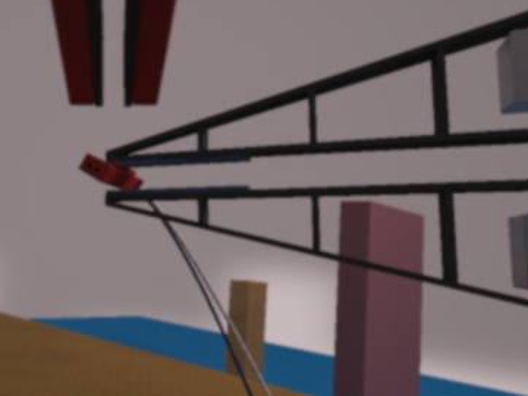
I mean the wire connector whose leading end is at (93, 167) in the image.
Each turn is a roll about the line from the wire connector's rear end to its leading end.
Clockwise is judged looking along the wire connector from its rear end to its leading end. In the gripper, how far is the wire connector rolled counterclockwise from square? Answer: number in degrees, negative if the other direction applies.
31.8
